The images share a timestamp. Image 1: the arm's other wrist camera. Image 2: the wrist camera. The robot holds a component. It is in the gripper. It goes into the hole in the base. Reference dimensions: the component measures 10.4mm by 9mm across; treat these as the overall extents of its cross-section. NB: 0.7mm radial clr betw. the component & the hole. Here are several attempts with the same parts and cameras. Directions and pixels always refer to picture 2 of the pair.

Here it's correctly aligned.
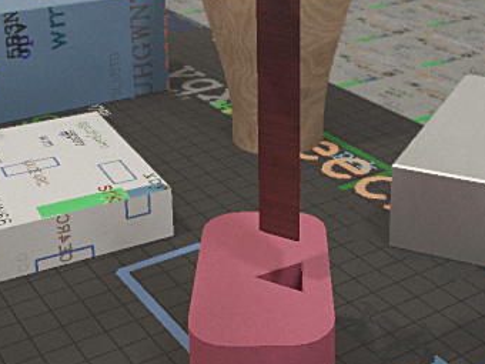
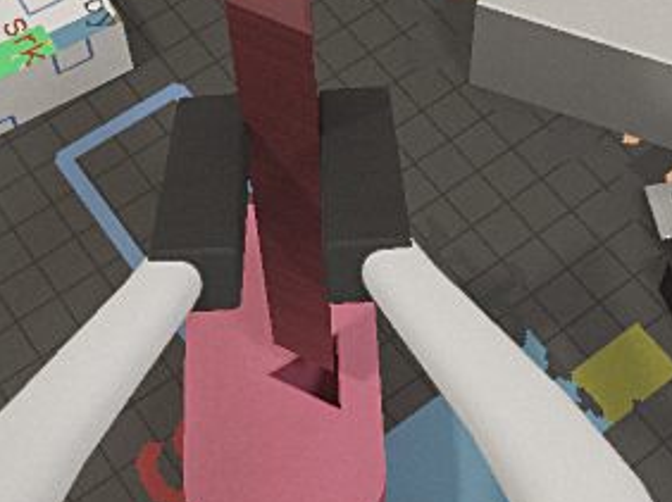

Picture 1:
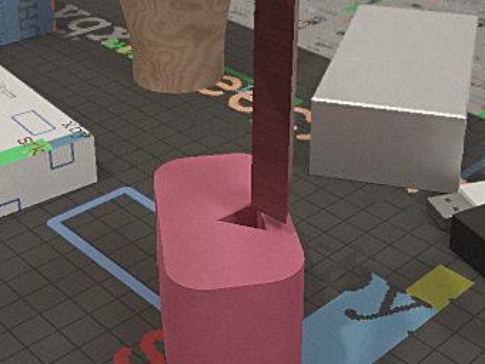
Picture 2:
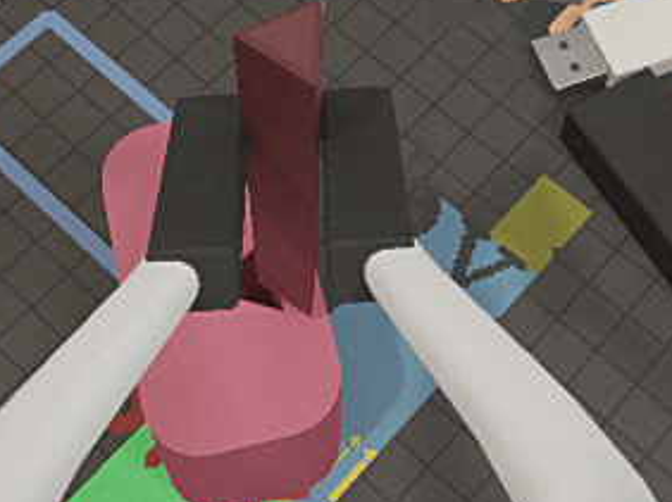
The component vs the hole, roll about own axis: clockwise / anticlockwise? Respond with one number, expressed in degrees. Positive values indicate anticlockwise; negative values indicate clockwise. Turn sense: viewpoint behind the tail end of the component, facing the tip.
-18
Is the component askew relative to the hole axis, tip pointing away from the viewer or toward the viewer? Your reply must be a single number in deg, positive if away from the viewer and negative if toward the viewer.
4
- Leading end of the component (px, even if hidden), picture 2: (295,285)
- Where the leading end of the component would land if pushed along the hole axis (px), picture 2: (296,292)
